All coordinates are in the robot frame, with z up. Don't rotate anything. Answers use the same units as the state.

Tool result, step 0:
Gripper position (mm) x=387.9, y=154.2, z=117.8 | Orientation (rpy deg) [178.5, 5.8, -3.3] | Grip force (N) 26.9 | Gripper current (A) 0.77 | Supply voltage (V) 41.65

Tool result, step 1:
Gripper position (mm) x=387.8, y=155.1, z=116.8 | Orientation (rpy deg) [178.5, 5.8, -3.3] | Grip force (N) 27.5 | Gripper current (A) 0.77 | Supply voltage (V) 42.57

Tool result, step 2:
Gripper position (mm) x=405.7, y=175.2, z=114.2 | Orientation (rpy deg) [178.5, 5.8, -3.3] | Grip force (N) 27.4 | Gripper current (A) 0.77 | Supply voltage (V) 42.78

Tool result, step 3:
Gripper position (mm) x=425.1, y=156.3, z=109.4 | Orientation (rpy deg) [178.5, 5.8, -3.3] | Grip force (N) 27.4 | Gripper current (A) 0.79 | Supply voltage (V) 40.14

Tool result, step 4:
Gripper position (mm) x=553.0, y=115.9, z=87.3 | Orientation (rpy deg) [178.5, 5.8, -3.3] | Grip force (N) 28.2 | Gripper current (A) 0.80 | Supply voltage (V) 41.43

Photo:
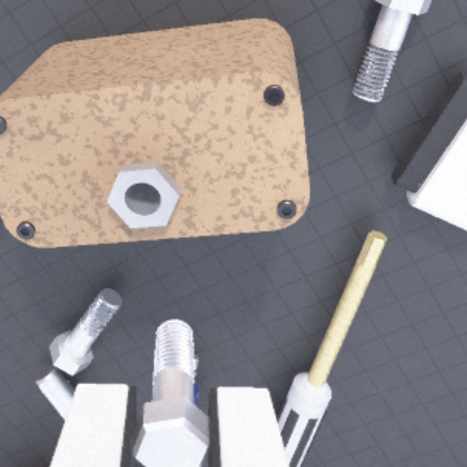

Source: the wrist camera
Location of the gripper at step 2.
x=405.7, y=175.2, z=114.2
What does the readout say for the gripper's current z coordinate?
87.3 mm
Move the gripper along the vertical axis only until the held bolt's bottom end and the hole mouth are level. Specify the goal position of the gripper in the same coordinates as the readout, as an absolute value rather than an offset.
x=553.0, y=115.9, z=71.3
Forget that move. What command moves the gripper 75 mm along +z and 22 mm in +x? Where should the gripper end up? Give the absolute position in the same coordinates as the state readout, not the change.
x=575.0, y=115.9, z=162.3
